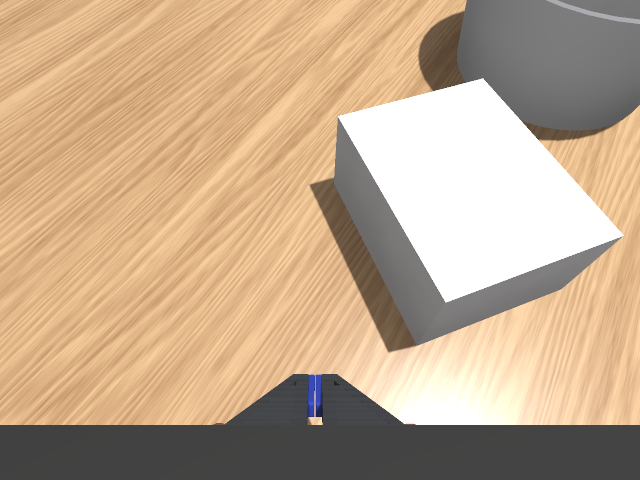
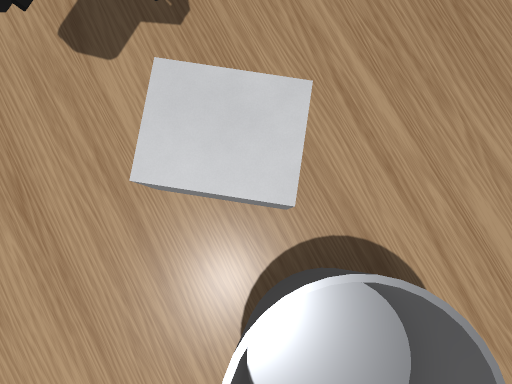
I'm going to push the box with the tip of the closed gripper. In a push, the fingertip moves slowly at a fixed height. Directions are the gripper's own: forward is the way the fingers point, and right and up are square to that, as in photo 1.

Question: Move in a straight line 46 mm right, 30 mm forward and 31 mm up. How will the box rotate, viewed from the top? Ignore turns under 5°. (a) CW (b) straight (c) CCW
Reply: c

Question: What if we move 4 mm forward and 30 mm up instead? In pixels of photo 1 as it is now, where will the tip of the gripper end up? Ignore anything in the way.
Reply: (315, 278)

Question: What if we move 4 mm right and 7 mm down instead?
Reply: (326, 401)
